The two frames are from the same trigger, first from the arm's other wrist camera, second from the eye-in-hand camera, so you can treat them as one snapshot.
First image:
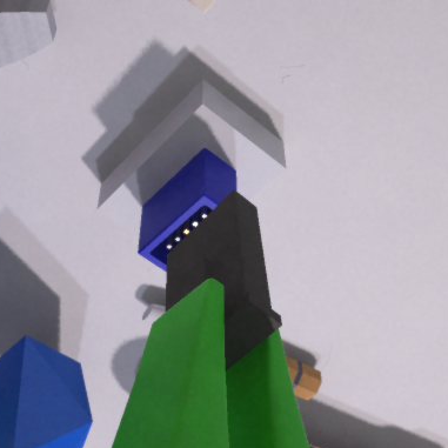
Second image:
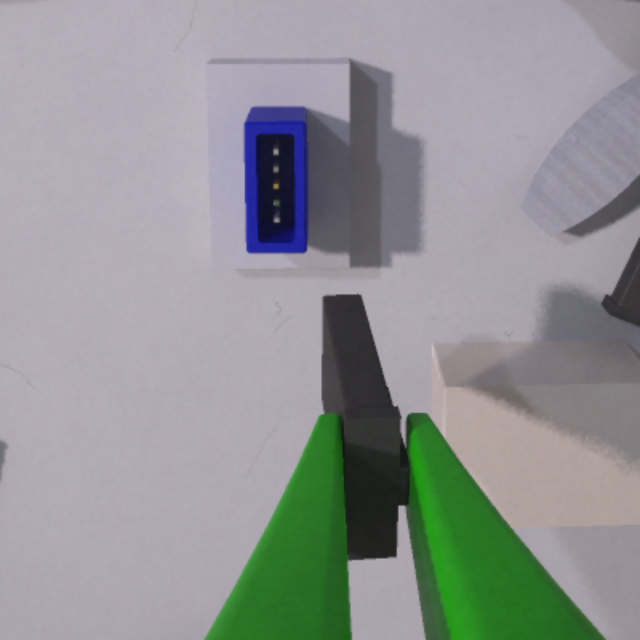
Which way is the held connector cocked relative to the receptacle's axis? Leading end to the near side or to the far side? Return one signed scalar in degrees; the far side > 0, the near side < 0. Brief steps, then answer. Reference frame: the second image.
Leading end at x=341, y=348
20 mm back along its center line: x=360, y=435
If it were straight, that would be at x=345, y=414
The difference has a component of 21.8 px to the far side
At about 8.47 px/mm, that's 21.8 / 8.47 = 2.6 mm
Its back end leans asin(2.6 / 20) = 7° that way, so its leading end points to the near side
Answer: -7
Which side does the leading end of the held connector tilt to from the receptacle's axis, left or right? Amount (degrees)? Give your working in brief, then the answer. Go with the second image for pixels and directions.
Leading end at x=341, y=348
20 mm back along its center line: x=360, y=435
If it were straight, that would be at x=345, y=414
The difference has a component of 16.3 px right
At about 9.1 px/mm, that's 16.3 / 9.1 = 1.8 mm
Its back end leans asin(1.8 / 20) = 5° that way, so its leading end points left
Answer: 5° left
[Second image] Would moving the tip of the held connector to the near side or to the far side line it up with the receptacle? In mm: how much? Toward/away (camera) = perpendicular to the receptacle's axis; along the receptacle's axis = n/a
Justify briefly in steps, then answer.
The second image: leading end at x=341, y=348, receptacle at x=275, y=188
The first image: leading end at x=210, y=232, receptacle at x=186, y=236
Let g be the gap along the axis, d the offset away from the second image's camera, and s the offset to the right in the second image
s ≈ 9.6 mm
In the second image it looks 18.6 mm out along the axis: 0.22 g + 0.97 d - 0.14 s = 18.6
In the first image it looks -0.8 mm out along the axis: 0.64 g - 0.57 d - 0.52 s = -0.8
Solving: g = 20.7 mm, d = 15.9 mm
Answer: 15.9 mm to the near side
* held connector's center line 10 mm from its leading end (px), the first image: x=212, y=267
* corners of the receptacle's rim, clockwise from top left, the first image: x=148, y=253, x=204, y=203, x=226, y=219, x=169, y=267
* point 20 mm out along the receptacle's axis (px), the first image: x=183, y=311
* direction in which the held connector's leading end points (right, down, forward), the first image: [0.10, -0.62, 0.78]
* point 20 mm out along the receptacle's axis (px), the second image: x=269, y=223
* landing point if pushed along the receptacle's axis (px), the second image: x=338, y=297
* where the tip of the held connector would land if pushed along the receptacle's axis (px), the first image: x=211, y=155
